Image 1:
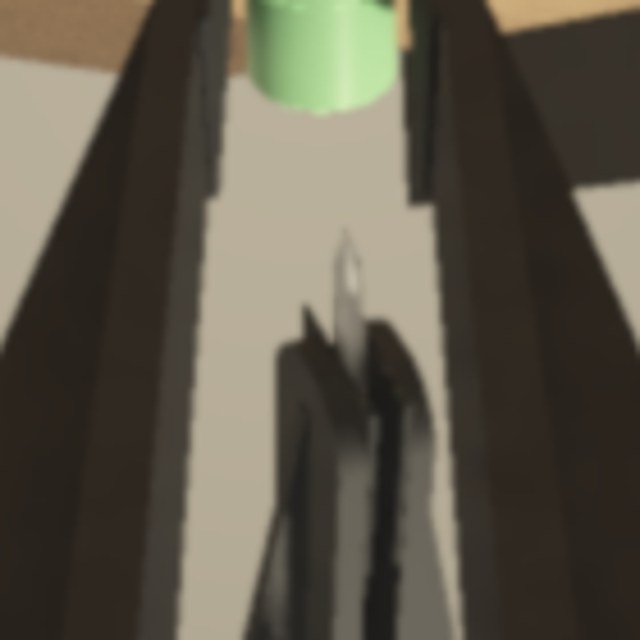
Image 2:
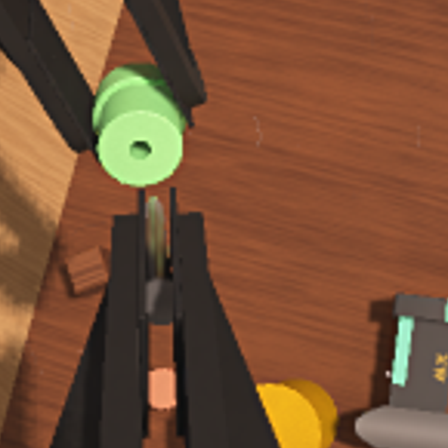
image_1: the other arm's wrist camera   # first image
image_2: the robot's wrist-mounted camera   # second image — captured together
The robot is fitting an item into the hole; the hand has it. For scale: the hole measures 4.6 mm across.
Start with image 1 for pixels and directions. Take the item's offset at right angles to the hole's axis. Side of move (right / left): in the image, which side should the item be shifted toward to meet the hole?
Left
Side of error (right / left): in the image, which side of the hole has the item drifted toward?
Right
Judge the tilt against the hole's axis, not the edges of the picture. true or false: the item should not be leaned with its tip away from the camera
true
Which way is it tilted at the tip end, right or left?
left
